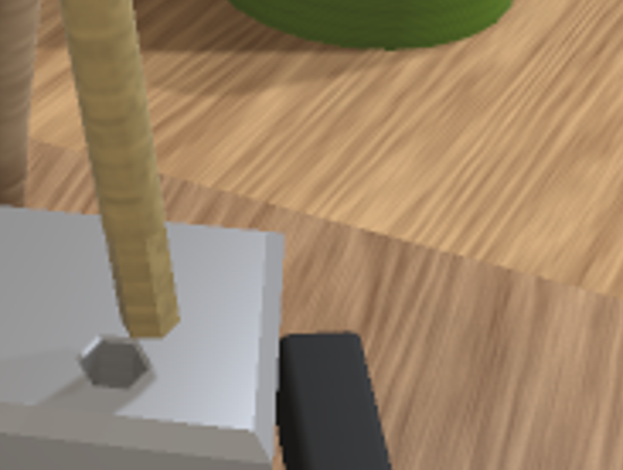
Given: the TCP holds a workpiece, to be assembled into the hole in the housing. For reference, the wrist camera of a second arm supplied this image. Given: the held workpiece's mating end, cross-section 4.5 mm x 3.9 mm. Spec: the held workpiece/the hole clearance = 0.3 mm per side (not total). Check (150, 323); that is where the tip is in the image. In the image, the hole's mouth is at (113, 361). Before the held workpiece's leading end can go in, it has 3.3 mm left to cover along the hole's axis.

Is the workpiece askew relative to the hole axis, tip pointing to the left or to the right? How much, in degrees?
8.4° right
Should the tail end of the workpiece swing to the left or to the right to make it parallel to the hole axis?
right
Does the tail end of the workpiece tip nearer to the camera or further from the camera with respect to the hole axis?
further
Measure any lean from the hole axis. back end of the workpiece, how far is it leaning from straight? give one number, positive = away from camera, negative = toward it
+4.2°
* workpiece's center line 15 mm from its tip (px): (123, 165)
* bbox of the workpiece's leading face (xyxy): [122, 304, 179, 342]
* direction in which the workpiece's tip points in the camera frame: [0.15, 0.78, 0.60]
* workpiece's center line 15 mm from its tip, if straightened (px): (156, 174)
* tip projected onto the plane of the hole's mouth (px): (149, 351)
